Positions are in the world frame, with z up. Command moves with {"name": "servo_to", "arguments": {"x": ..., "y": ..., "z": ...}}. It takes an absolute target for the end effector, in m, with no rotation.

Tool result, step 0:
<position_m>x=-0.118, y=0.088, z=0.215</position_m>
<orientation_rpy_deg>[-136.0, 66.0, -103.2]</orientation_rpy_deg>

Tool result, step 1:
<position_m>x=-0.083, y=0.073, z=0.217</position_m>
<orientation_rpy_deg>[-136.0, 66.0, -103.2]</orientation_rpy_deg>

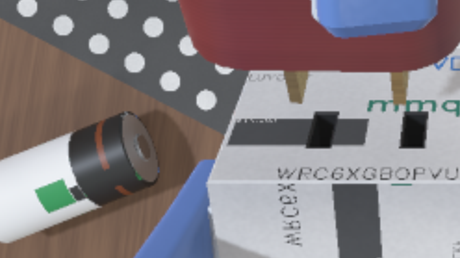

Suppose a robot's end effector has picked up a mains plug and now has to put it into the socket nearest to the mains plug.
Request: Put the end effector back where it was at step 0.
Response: {"name": "servo_to", "arguments": {"x": -0.118, "y": 0.088, "z": 0.215}}
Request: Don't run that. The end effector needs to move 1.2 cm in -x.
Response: {"name": "servo_to", "arguments": {"x": -0.095, "y": 0.073, "z": 0.217}}
